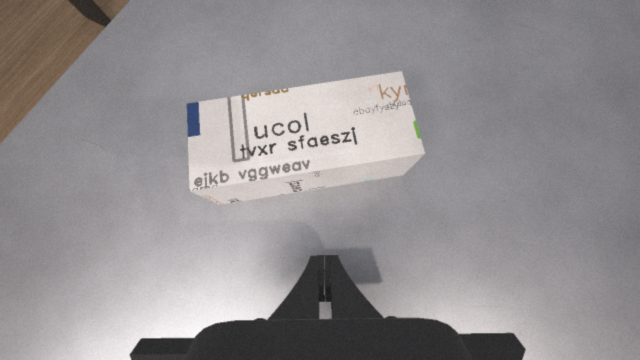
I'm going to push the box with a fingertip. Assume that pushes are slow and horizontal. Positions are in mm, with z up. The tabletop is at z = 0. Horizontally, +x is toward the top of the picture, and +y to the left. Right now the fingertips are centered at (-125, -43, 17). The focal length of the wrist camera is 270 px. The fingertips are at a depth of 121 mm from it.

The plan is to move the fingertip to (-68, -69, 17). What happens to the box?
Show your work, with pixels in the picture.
The push goes from (324, 261) to (375, 143).
In the picture, it goes mostly up.
The center of mass is at (304, 142).
The push's line passes right of the center of mass.
Pushing up, right of the center of mass, turns it counterclockwise.
Answer: It slides, and turns counterclockwise by about 15° (seen from above).

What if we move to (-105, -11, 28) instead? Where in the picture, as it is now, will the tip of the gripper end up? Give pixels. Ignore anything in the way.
(249, 213)
